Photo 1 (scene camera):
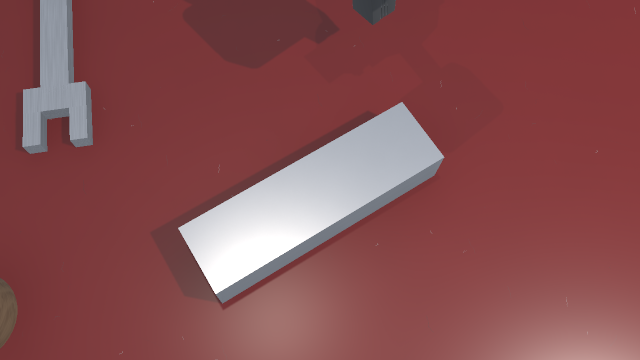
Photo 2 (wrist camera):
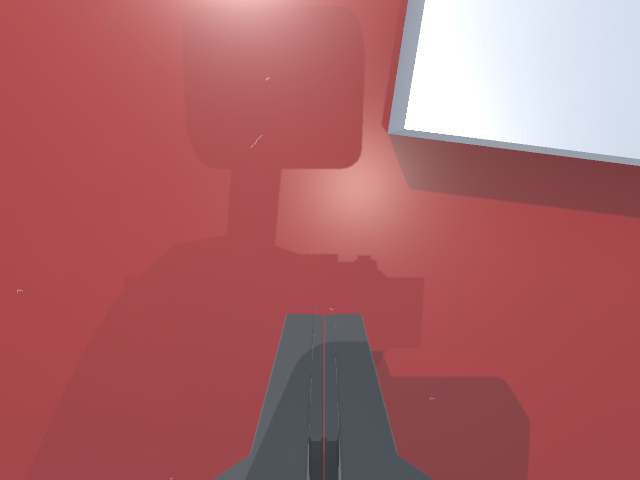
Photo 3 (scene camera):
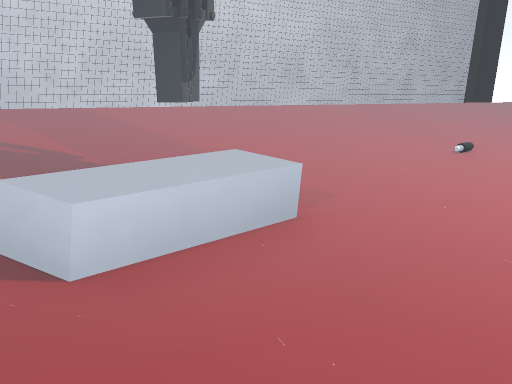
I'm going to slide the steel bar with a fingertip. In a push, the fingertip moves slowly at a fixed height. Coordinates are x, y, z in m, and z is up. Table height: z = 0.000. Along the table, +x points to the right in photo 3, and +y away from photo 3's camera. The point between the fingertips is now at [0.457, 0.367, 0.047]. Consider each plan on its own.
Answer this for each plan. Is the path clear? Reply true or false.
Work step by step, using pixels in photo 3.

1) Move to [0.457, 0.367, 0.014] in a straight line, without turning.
Path of the gripper's tip: [178, 101] to [174, 156]
Height above the table: 0.047 m to 0.014 m
Nothing is in the way.
Answer: true

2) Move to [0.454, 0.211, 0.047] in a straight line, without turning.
Path of the gripper's tip: [178, 101] to [131, 140]
Height above the table: 0.047 m to 0.047 m
Nothing is in the way.
Answer: true
